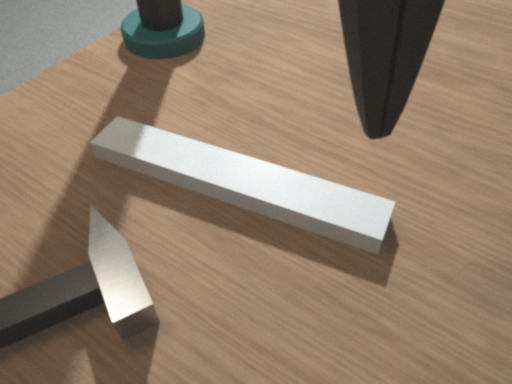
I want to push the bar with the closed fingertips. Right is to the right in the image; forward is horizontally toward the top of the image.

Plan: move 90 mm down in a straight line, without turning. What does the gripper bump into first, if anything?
The bar
